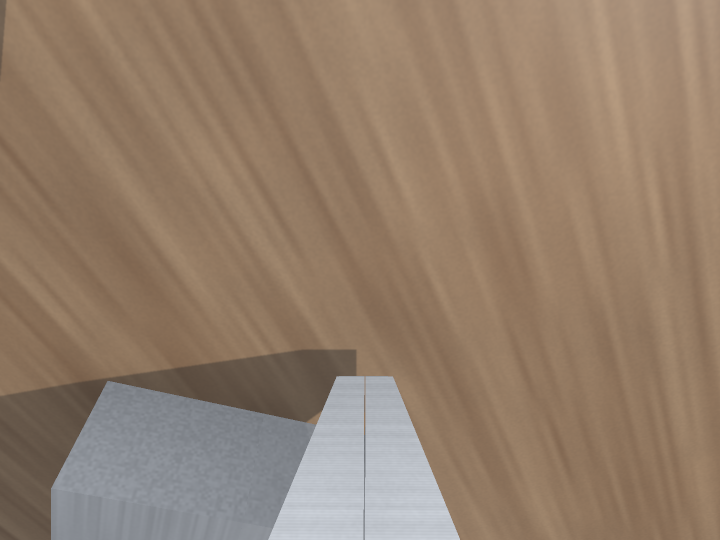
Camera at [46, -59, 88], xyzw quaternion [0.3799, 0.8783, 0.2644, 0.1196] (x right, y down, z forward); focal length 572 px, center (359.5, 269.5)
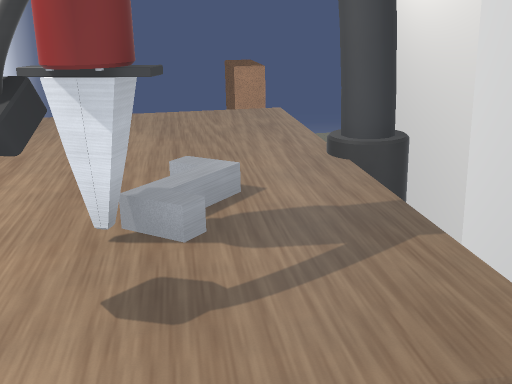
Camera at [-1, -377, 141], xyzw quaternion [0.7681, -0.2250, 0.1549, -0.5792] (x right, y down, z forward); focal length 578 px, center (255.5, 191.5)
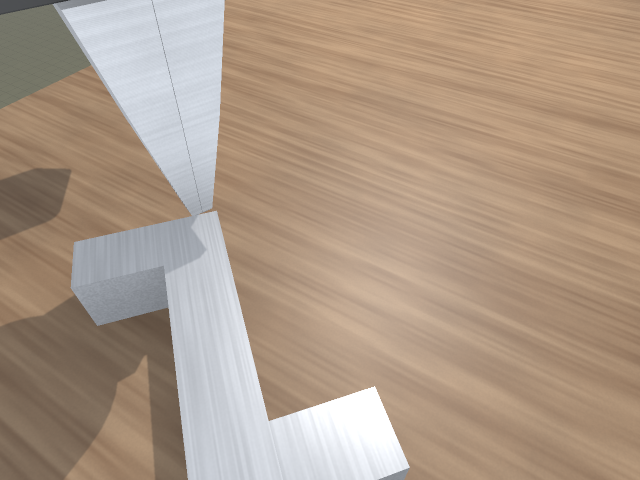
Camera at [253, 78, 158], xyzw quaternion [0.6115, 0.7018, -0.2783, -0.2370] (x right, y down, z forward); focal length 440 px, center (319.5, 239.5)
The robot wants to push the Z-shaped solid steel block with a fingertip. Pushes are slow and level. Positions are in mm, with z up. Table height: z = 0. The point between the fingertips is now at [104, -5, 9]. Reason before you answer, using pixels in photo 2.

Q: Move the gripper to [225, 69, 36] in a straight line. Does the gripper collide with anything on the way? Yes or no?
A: Path of the gripper's tip: [104, 227] to [211, 148]
Height above the table: 9 mm to 36 mm
After 15 mm, a finger hits the Z-shaped solid steel block at [131, 196].
Answer: Yes
